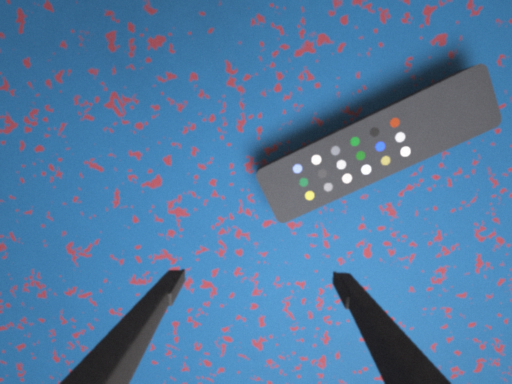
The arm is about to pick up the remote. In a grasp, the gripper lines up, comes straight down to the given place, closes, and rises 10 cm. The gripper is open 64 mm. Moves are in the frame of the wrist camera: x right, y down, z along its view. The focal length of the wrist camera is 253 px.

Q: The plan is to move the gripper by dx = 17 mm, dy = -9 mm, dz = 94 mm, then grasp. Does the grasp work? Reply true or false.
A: false

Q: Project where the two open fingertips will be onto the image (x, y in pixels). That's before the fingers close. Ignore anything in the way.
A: [238, 225] and [318, 226]

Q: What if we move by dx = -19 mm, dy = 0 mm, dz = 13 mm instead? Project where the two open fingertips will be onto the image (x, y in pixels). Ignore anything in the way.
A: [154, 265] and [285, 268]

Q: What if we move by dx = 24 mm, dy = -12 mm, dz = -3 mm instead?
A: [239, 247] and [391, 249]
